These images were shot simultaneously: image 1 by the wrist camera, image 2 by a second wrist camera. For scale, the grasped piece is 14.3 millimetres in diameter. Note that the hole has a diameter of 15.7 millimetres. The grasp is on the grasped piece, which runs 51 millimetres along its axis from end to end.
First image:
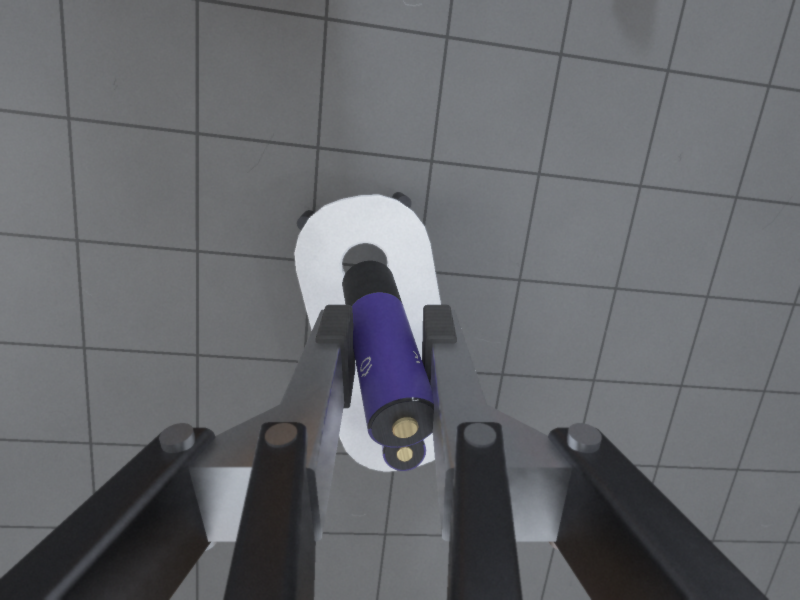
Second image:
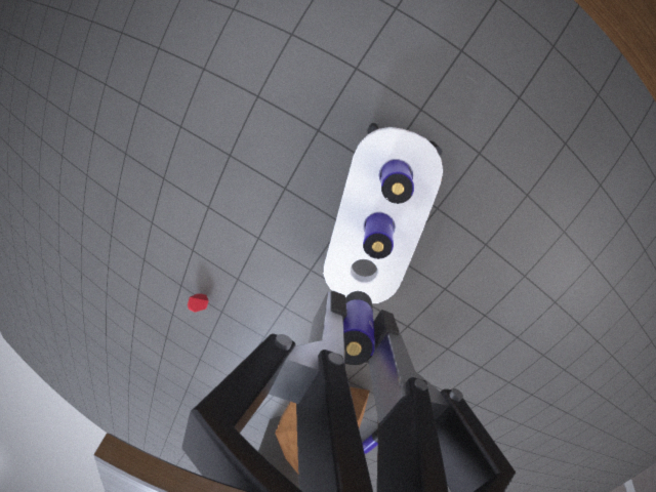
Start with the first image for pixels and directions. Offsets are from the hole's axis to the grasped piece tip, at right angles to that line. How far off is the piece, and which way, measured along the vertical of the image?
1.8 mm toward the top
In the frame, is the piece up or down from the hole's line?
It's up from the line in the frame.
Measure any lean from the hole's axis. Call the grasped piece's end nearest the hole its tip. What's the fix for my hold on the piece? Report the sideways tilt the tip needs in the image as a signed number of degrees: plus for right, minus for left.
6°
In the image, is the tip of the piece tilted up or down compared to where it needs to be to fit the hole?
up
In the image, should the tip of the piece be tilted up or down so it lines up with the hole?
down
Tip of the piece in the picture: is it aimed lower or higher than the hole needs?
higher
